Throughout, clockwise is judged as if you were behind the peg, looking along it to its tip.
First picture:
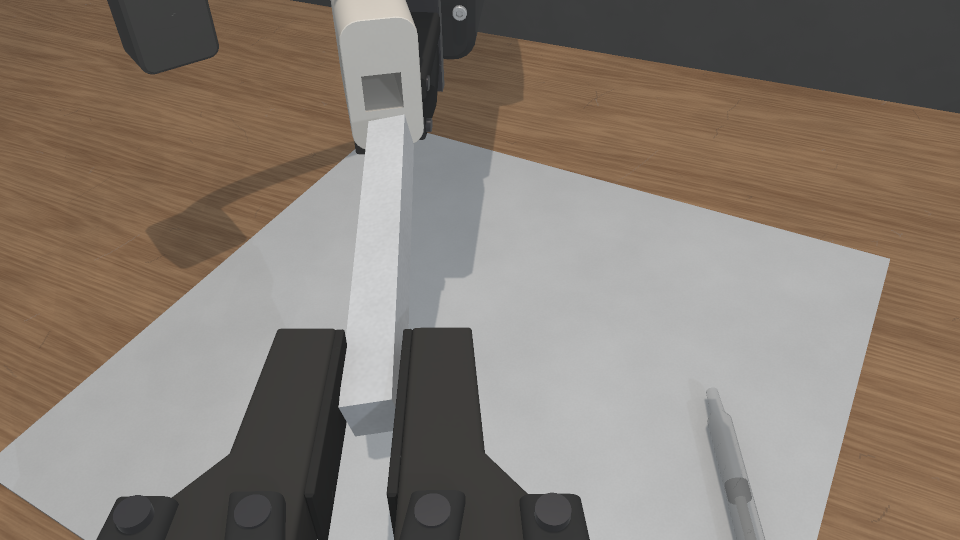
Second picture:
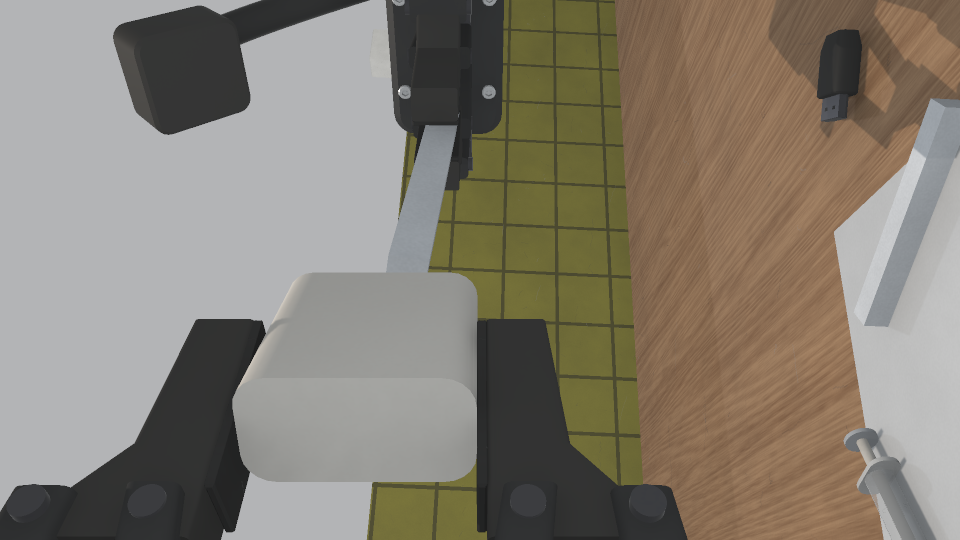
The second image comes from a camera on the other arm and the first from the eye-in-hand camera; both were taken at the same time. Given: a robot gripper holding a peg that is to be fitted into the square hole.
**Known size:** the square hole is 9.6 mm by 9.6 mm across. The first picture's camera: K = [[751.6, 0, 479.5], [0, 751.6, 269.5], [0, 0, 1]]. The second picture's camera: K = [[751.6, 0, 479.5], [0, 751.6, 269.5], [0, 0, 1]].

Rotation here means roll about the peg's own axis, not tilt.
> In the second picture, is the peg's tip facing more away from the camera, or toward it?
Toward
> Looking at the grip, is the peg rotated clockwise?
No
